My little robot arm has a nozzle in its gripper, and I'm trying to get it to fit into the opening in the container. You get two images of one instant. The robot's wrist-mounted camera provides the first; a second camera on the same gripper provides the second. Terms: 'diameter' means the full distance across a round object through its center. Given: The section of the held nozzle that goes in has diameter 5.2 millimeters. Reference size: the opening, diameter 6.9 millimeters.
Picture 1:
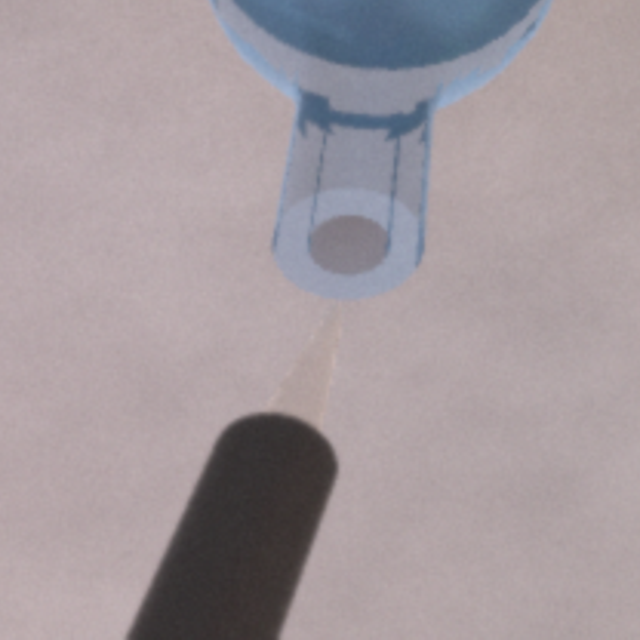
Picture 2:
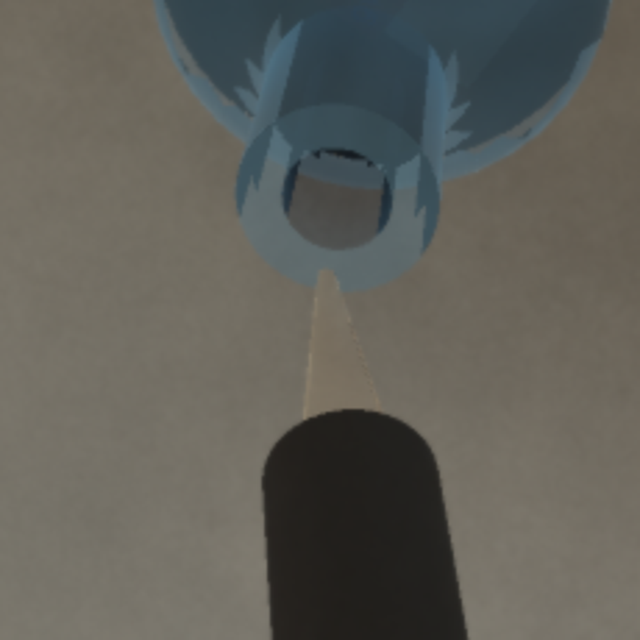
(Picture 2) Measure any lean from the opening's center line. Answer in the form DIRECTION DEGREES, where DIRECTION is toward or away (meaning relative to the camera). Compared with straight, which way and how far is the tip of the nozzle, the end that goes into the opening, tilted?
toward 7

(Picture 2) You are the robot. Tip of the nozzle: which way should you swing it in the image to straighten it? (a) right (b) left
a

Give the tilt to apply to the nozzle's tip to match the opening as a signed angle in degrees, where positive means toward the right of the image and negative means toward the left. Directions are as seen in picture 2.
+10°

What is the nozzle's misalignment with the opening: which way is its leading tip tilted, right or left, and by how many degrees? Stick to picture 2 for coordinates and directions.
Left, 10 degrees

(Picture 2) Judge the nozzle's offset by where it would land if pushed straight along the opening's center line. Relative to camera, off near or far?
Far
